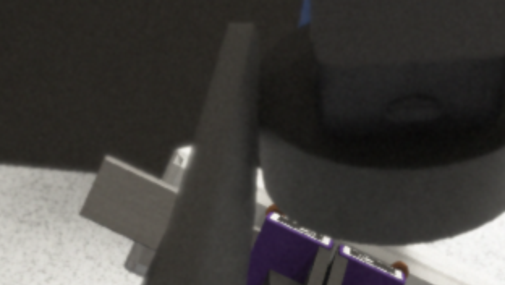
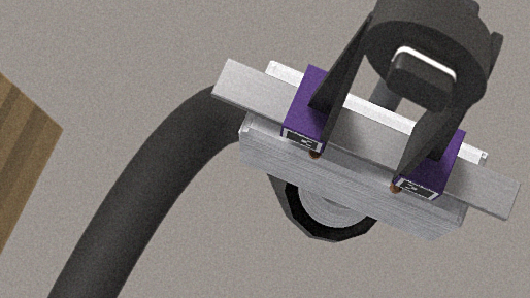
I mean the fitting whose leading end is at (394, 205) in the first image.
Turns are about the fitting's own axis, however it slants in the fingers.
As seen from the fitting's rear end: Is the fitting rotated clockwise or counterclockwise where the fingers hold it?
Counterclockwise
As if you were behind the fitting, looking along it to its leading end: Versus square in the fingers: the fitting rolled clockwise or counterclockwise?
Counterclockwise
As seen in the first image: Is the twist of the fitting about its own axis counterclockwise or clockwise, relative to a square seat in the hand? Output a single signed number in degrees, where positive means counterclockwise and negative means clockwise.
5
